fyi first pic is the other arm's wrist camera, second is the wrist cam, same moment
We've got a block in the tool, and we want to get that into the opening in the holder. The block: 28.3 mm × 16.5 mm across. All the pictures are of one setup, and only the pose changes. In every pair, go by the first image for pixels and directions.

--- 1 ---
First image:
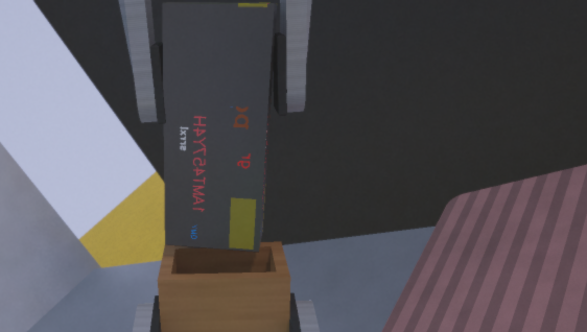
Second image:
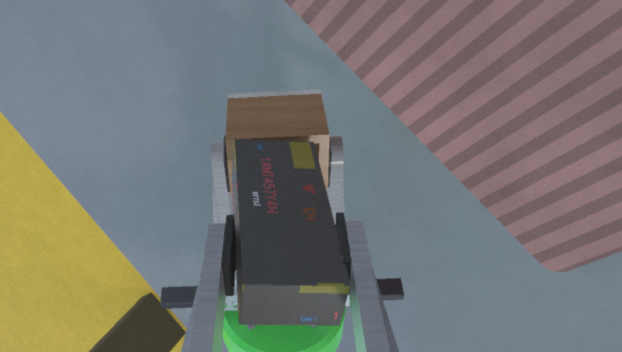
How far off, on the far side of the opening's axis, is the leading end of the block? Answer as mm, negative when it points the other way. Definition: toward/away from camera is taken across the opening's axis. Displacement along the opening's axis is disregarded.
+7

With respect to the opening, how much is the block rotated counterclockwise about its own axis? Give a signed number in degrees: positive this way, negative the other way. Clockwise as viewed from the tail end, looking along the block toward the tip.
-8

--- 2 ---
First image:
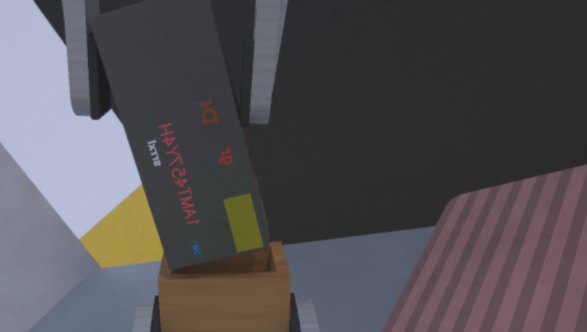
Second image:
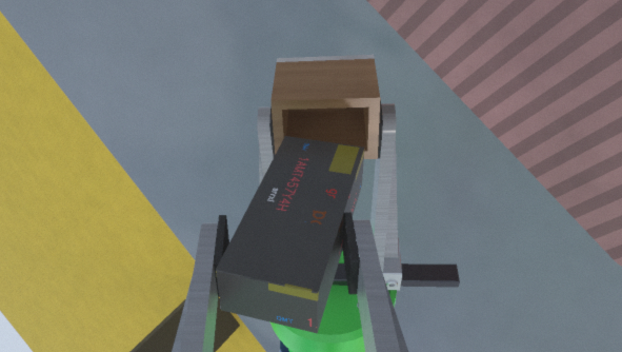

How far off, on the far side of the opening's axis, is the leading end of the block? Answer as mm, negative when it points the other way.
-8

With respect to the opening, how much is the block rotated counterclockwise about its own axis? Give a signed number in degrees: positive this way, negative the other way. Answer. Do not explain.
-2

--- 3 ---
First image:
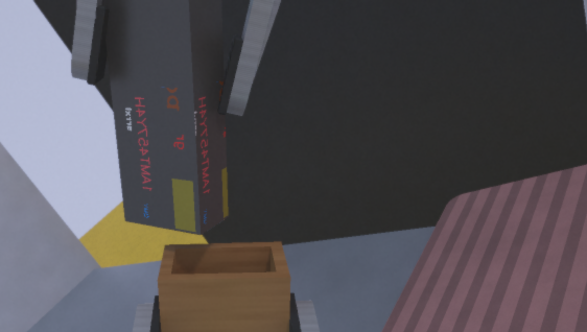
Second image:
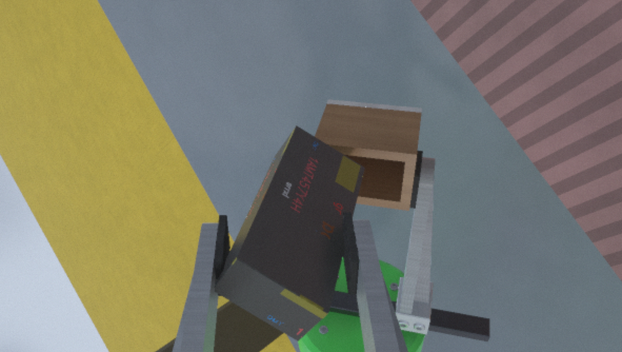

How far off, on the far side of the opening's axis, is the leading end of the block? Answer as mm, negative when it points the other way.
+12

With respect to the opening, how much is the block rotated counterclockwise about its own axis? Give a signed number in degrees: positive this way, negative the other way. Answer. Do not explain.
-30

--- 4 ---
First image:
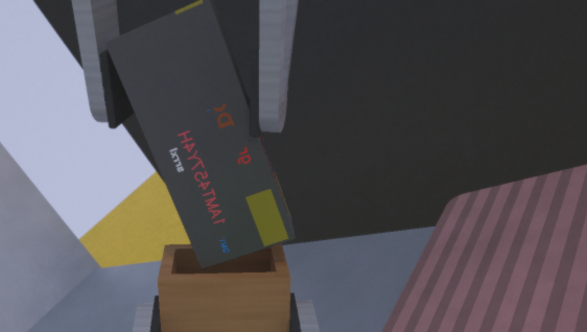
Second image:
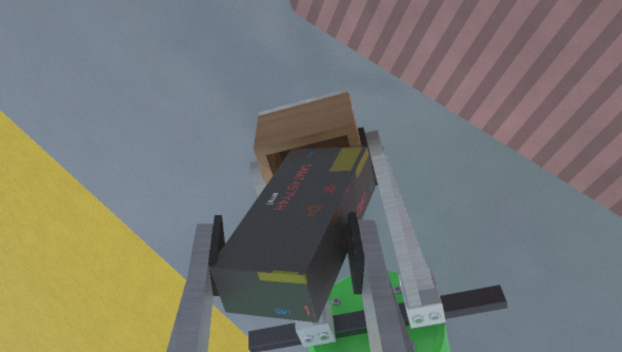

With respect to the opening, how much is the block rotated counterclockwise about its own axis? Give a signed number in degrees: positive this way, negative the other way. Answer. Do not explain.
-3
